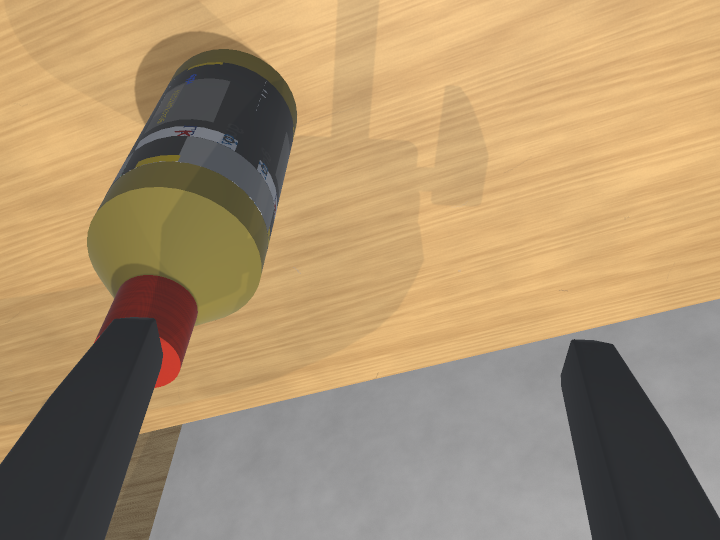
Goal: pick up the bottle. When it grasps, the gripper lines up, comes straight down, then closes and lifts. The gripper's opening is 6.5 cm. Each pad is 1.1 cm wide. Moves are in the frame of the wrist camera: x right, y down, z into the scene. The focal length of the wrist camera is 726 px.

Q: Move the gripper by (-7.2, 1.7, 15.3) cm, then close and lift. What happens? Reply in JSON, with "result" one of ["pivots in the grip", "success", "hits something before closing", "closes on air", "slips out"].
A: {"result": "closes on air"}
